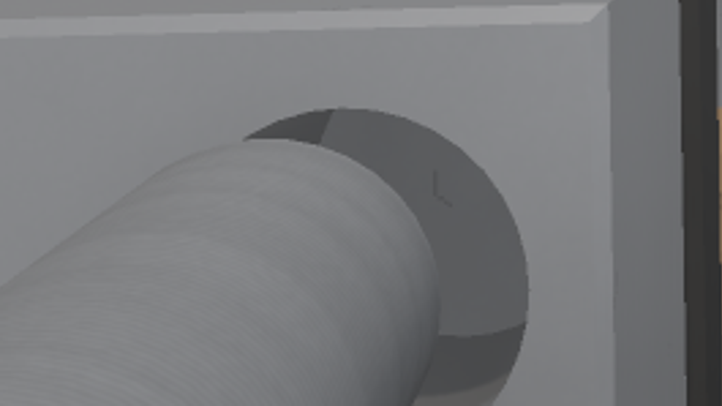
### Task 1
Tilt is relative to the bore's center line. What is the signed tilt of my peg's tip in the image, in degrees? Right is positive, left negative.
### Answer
-8°
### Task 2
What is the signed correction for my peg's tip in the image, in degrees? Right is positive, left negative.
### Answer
8°
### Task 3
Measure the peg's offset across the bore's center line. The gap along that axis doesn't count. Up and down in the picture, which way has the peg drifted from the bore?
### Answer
Up
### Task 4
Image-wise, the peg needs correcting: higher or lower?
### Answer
Lower
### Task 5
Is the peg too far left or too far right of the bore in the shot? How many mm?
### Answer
Left, 2.8 mm
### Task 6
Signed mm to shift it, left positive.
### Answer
-2.8 mm
